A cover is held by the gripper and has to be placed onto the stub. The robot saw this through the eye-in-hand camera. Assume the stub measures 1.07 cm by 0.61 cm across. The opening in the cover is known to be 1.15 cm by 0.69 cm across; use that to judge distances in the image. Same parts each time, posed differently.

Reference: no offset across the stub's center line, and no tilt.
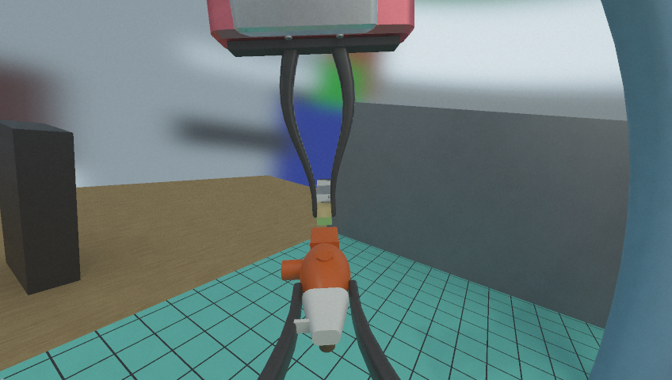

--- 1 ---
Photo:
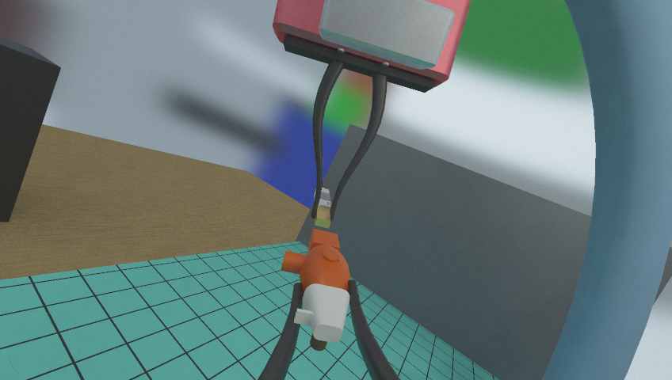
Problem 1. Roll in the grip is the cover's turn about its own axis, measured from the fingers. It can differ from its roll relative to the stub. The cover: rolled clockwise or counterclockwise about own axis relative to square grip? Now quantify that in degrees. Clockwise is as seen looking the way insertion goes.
Clockwise, 17°
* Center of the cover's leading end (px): (323, 239)
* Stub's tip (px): (322, 223)
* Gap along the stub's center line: 2.9 cm

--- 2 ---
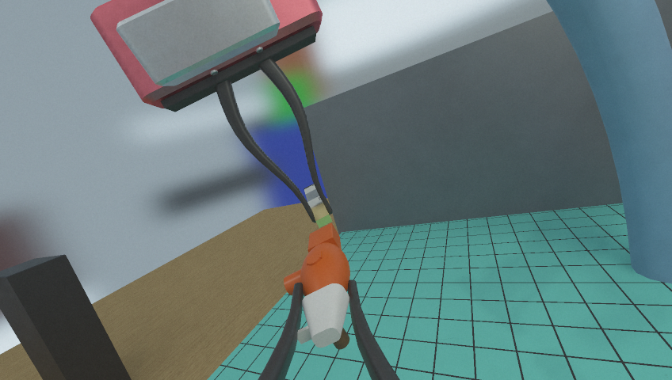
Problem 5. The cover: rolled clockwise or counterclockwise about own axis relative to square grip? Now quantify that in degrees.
Counterclockwise, 26°
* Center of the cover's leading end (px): (324, 235)
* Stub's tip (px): (324, 221)
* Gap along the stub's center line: 2.5 cm

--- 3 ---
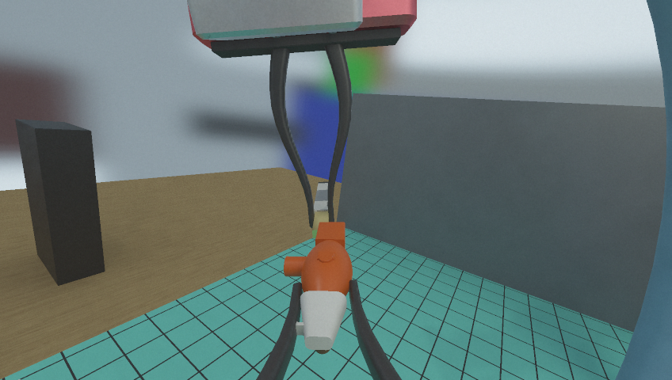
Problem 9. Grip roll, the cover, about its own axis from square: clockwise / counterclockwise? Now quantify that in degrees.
0°
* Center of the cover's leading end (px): (332, 230)
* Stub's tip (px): (320, 233)
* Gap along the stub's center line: 0.9 cm

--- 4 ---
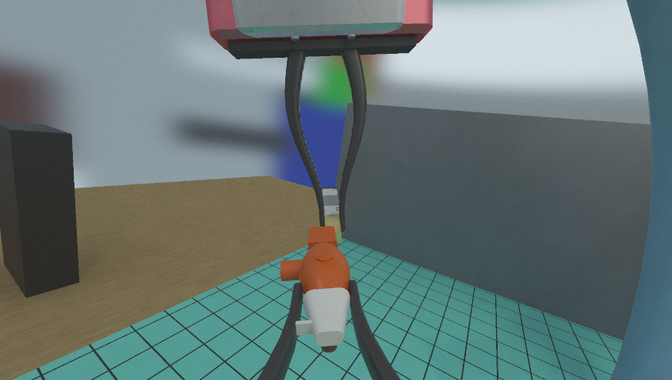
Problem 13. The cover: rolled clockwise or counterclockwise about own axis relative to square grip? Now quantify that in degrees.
0°
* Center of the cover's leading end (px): (321, 234)
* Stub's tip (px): (333, 238)
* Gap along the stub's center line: 0.5 cm

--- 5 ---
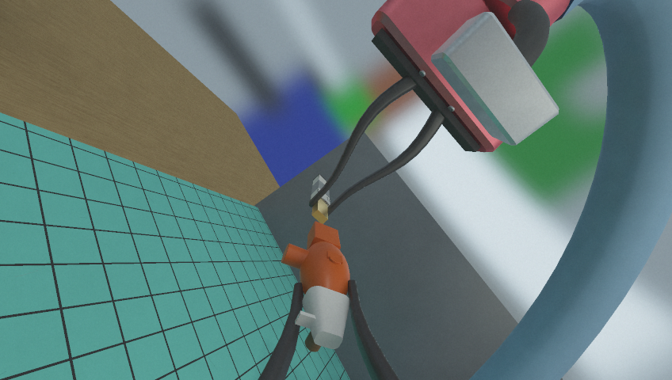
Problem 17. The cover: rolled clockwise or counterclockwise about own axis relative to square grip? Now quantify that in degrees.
Clockwise, 27°
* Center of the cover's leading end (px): (322, 232)
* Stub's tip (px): (319, 217)
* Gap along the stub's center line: 2.6 cm

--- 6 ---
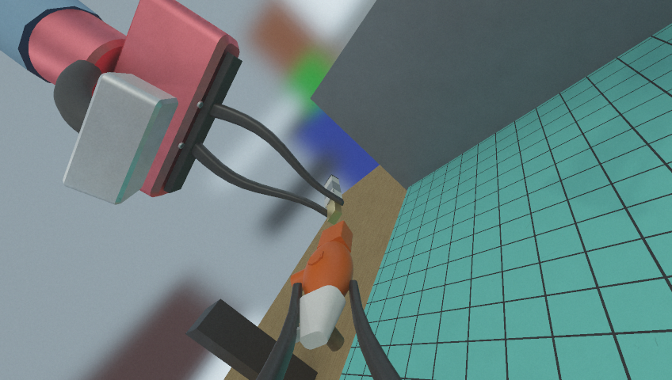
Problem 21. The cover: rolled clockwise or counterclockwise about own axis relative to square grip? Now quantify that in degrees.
Counterclockwise, 31°
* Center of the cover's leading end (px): (337, 232)
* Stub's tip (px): (334, 217)
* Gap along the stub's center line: 2.8 cm
